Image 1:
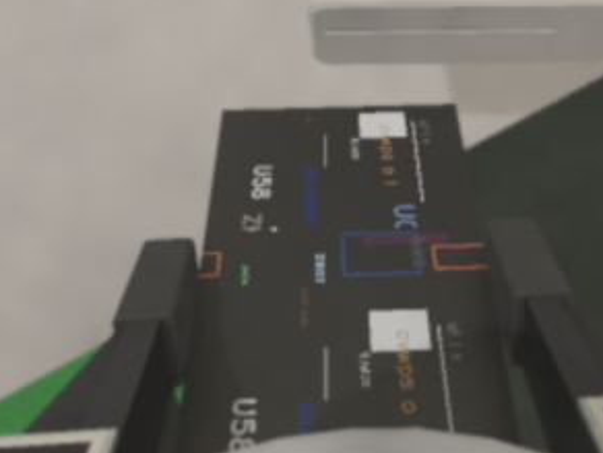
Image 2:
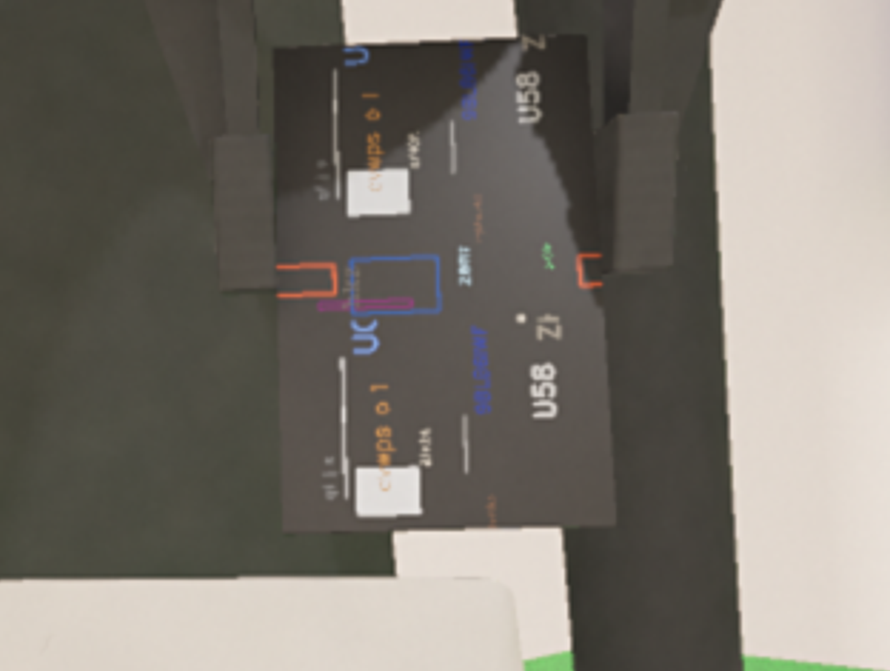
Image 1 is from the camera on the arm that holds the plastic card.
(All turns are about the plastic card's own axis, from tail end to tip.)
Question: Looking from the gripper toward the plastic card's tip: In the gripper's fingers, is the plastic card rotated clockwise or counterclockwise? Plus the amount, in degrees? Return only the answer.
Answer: 1° clockwise
